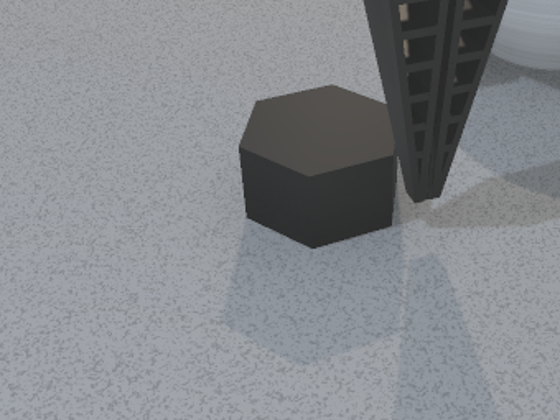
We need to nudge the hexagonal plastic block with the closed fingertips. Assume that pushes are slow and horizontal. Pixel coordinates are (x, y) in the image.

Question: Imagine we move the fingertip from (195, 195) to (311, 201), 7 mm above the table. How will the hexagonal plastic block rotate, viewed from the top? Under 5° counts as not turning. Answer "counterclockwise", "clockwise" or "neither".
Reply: counterclockwise
